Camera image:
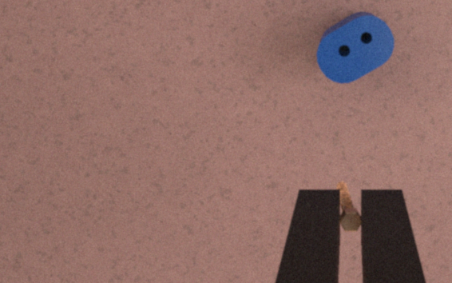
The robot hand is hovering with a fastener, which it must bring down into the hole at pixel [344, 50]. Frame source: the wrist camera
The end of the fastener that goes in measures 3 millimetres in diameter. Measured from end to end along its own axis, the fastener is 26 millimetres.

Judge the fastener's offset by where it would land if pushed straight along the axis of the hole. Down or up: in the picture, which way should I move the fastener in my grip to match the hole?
up

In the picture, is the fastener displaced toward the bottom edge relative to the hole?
Yes

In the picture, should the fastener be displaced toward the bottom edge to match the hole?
No

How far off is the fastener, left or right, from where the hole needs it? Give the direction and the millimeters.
1.2 mm left

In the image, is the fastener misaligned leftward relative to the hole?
Yes

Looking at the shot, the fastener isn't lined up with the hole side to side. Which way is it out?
Left

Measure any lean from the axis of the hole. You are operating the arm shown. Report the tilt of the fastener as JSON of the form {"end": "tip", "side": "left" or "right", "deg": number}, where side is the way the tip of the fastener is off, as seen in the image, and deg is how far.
{"end": "tip", "side": "left", "deg": 4}

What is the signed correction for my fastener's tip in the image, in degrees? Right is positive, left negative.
4°
